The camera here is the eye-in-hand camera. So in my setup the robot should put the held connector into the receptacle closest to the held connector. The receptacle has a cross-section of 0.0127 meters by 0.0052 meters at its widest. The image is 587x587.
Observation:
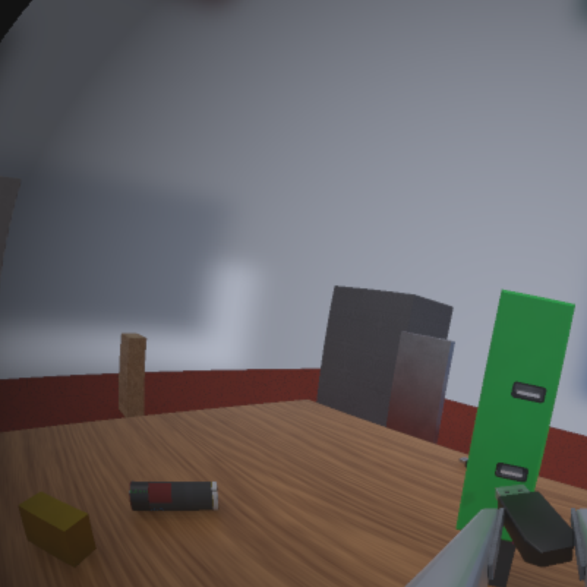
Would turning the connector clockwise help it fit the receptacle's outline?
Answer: Yes.

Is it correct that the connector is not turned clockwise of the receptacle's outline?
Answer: Yes

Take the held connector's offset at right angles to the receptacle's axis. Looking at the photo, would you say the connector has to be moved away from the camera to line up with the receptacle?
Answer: No

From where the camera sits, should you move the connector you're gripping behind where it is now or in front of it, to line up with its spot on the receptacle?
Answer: In front

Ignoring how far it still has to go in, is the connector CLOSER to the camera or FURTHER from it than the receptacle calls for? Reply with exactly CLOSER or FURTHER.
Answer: FURTHER

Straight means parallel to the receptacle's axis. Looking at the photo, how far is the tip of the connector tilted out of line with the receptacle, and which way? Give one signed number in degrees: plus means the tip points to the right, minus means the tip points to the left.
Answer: -20°

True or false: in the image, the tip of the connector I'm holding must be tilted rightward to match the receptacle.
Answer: True
